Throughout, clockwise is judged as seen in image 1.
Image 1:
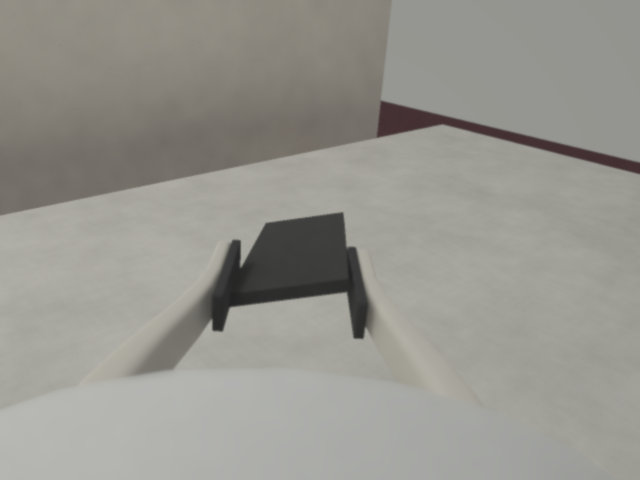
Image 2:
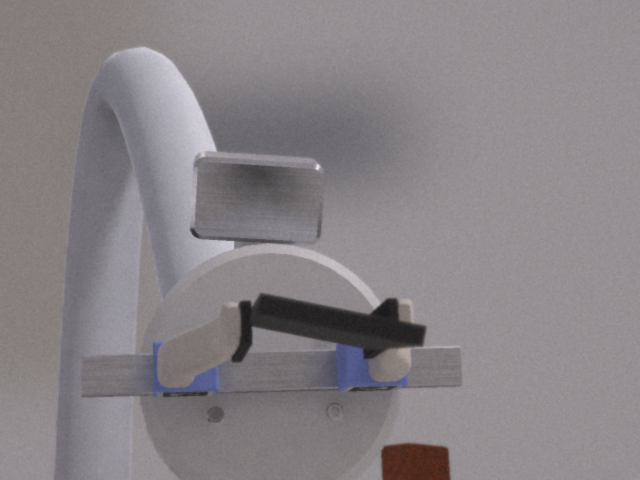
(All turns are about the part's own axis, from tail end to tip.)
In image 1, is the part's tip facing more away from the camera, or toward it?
away

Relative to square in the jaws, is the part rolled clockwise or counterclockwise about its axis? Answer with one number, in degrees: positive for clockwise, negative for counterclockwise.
-12.5
